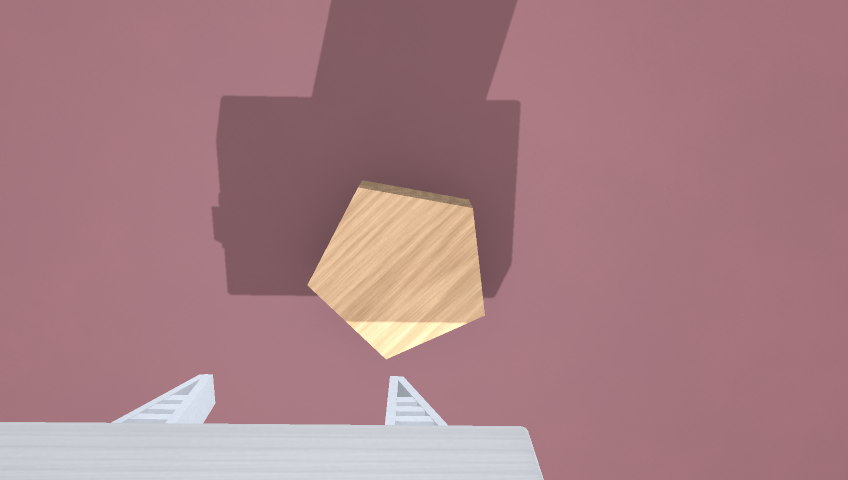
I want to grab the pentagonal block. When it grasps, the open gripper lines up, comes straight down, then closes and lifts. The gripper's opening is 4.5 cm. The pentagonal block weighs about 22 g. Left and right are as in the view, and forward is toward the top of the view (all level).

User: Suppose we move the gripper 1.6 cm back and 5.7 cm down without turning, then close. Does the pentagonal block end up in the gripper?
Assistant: No

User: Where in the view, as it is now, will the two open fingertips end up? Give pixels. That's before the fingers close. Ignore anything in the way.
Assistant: [274, 349] and [399, 350]
